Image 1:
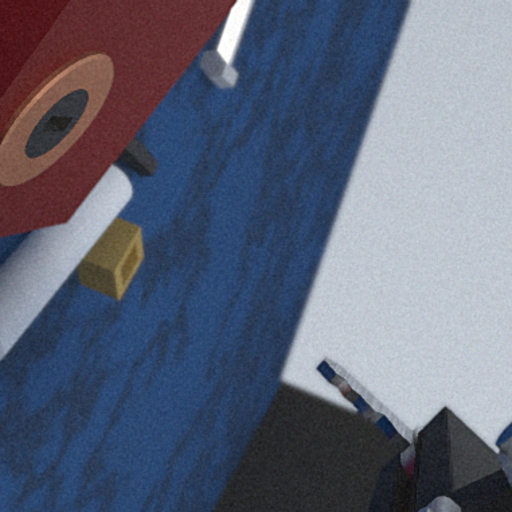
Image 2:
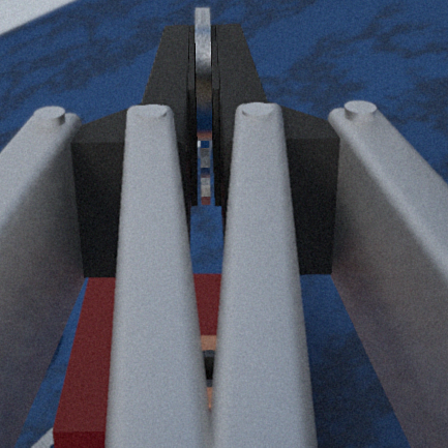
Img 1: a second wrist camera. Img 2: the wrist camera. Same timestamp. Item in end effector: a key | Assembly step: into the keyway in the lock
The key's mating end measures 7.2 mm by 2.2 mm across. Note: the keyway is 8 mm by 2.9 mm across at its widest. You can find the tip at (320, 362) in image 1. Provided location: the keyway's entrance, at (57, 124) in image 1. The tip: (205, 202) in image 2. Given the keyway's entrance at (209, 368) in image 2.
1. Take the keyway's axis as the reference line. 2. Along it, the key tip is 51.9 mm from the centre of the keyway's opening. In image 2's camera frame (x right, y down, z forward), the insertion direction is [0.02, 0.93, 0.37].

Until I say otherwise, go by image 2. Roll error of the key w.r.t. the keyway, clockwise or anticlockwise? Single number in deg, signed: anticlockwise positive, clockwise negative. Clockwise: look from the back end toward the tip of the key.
0
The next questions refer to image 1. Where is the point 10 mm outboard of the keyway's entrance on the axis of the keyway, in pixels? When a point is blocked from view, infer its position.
(111, 173)
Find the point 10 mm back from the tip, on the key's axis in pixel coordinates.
(365, 403)
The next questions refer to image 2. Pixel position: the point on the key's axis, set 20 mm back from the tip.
(204, 127)
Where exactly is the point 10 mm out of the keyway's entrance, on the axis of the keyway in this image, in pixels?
(208, 338)
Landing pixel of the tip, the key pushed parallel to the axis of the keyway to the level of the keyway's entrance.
(209, 367)
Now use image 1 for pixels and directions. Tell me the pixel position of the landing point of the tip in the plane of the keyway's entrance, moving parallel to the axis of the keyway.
(57, 124)
